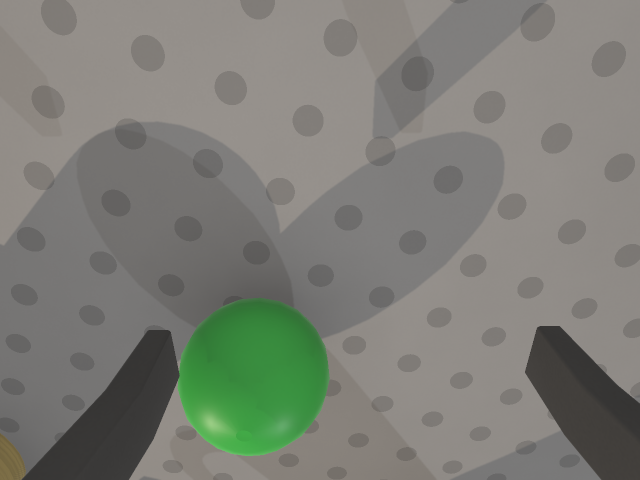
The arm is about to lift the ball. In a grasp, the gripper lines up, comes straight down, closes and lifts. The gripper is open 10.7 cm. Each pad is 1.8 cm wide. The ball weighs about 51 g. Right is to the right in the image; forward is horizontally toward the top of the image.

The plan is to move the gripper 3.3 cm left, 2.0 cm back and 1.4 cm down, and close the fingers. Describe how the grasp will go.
It's held firmly, and lifts cleanly.

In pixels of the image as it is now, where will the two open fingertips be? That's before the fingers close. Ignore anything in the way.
(100, 372) and (405, 369)

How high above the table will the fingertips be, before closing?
3.4 cm
